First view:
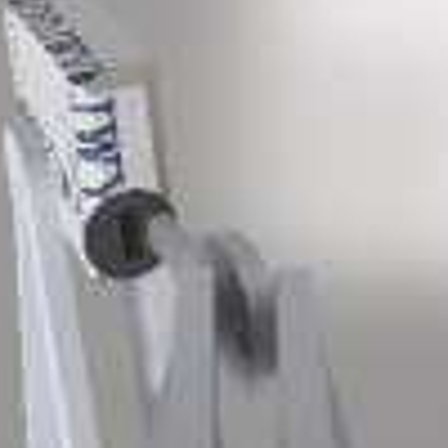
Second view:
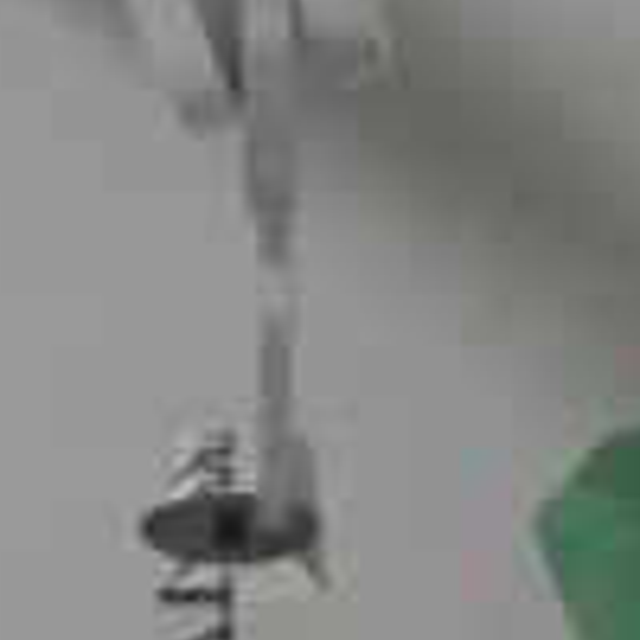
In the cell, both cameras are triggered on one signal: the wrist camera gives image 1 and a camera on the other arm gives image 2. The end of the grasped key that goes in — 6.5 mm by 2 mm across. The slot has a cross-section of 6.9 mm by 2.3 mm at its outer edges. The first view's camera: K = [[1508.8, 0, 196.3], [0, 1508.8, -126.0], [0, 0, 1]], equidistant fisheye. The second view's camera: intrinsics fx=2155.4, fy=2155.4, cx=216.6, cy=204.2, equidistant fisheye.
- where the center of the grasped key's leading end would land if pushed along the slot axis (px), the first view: (154, 230)
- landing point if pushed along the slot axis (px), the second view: (275, 529)
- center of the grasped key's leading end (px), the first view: (155, 231)
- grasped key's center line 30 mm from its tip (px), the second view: (274, 86)
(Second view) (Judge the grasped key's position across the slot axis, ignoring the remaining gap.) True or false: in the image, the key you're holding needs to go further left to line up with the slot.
True
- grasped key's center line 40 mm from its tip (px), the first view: (268, 351)
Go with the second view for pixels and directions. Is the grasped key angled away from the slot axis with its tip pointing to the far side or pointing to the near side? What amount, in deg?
near side, 6°
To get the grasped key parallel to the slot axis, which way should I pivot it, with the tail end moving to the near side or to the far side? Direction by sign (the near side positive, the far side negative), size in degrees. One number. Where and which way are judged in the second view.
6
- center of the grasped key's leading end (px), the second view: (275, 525)
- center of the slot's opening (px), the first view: (130, 234)
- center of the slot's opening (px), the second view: (230, 527)
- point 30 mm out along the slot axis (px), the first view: (211, 344)
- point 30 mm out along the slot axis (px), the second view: (228, 97)
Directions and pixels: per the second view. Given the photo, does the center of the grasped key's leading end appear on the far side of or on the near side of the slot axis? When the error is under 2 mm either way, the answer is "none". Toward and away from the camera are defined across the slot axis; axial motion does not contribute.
none
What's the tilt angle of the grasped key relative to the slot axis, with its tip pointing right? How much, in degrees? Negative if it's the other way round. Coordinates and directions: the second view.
0
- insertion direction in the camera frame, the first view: [-0.33, -0.19, 0.93]
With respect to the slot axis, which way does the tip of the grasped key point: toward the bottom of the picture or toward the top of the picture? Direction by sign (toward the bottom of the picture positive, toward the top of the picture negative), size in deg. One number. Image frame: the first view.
6
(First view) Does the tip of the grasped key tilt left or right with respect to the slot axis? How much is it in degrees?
right, 1°
